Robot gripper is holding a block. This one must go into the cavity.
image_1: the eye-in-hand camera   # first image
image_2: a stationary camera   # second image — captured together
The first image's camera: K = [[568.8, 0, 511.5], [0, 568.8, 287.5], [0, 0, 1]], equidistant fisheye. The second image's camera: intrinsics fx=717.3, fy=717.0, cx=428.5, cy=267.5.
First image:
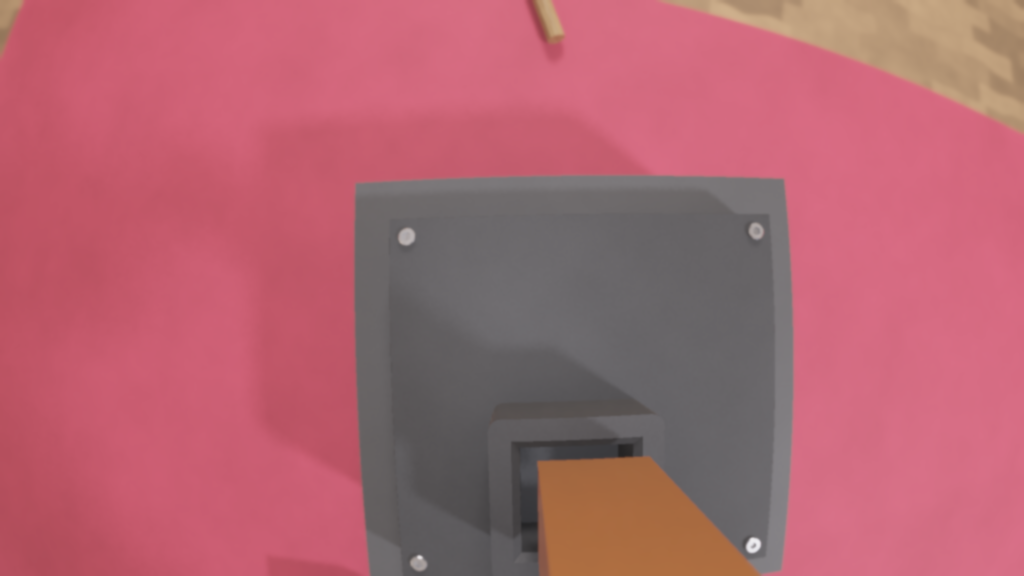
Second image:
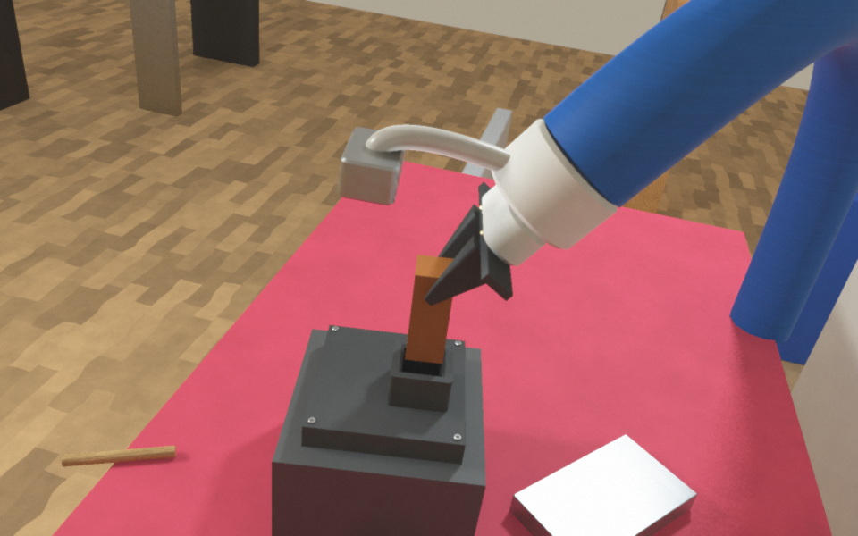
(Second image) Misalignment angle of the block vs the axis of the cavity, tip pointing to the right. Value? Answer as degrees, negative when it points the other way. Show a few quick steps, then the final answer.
Tip at [424, 350]
50 mm back along its center line: [432, 291]
If it were straight, that would be at [433, 290]
The difference has a component of 0.4 px to the left
At about 1.5 px/mm, that's 0.4 / 1.5 = 0.3 mm
Its rear end leans asin(0.3 / 50) = 0° that way
=> 0
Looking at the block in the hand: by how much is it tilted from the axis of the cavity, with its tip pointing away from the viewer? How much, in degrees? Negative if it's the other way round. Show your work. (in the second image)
If it were straight, the block would be seen about 52° from end-on
It's seen about 52° from end-on
Its rear end leans 52 - 52 = 0°
=> 0
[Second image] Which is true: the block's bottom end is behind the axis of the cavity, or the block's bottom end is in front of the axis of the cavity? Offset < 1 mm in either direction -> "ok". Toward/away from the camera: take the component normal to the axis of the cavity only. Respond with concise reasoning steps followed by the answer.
The second image: tip at [424, 350], cavity at [422, 360]
The first image: tip at [593, 511], cavity at [577, 502]
Let g be the gap along the axis, d the offset away from the second image's camera, and s the offset to the right in the second image
s ≈ 0.1 mm
In the second image it looks 7.0 mm out along the axis: 0.78 g + 0.62 d = 7.0
In the first image it looks 2.9 mm across the axis (right is positive): 0.95 d - 0.32 s = 2.9
Solving: g = 6.5 mm, d = 3.1 mm
=> behind
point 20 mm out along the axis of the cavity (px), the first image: [587, 532]
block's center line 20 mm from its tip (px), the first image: [605, 543]
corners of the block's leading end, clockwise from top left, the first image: [537, 460], [649, 456], [646, 557], [538, 563]
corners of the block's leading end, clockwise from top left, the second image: [407, 336], [443, 340], [442, 363], [404, 359]
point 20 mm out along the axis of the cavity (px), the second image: [426, 337]
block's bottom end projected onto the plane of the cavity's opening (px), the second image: [423, 357]
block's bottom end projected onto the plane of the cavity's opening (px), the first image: [590, 502]
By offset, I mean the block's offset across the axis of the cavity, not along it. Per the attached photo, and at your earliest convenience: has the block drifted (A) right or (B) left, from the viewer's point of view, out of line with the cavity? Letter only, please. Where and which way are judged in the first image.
A
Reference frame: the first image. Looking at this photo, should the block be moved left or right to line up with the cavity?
It should be moved left.
